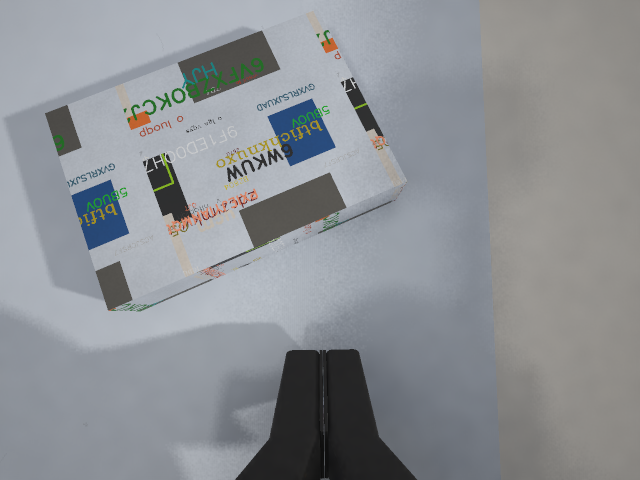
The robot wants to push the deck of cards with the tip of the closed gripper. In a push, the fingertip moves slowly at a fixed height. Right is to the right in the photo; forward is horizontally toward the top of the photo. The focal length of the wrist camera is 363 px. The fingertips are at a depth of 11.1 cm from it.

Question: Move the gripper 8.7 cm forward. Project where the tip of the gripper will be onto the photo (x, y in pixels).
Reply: (321, 115)

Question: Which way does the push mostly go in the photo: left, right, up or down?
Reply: up

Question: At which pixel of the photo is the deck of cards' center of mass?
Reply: (229, 159)

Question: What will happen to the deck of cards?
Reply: It slides, and turns counterclockwise by about 40° (seen from above).
